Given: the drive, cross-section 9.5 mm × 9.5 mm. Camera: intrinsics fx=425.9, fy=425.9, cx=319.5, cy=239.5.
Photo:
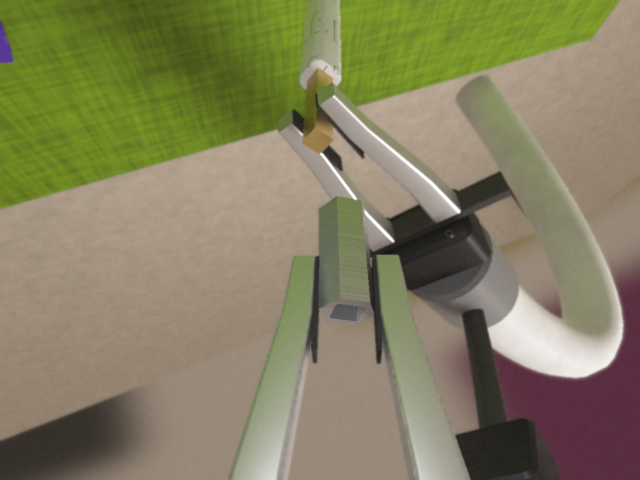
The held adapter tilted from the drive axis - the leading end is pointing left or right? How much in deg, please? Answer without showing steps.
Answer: left, 1°

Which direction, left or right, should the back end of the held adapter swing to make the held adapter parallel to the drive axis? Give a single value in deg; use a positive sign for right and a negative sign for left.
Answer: -1

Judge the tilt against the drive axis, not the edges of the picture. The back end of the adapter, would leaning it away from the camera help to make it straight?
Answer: No

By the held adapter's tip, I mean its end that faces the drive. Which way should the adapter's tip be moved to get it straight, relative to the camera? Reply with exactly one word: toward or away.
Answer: away

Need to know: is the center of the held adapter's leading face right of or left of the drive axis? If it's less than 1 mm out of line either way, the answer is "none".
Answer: right

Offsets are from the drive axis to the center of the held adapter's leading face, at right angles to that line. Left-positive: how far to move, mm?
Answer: 10.3 mm

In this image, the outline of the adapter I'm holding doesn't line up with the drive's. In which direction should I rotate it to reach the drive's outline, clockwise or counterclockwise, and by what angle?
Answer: Clockwise, 22°.

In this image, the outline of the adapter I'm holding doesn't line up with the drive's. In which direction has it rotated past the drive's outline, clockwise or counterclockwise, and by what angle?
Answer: Counterclockwise, 22°.

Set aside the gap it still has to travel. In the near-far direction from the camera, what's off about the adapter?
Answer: It's too far from the camera.

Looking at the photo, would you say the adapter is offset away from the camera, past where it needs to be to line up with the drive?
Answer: Yes
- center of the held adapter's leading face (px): [342, 212]
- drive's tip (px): [317, 141]
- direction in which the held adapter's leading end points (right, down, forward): [0.00, -0.79, 0.62]
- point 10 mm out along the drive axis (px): [316, 157]
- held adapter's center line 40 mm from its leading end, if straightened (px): [344, 300]
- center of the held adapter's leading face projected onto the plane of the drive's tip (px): [341, 165]
